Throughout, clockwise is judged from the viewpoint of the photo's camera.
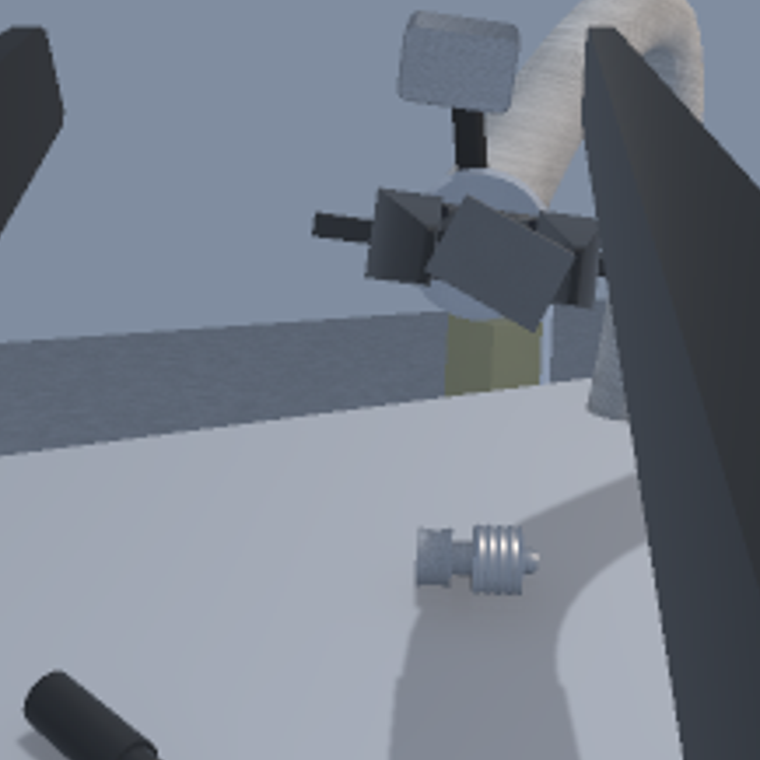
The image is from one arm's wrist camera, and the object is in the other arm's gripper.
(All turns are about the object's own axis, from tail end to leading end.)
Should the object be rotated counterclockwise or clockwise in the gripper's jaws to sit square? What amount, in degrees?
Counterclockwise, 21.1 degrees
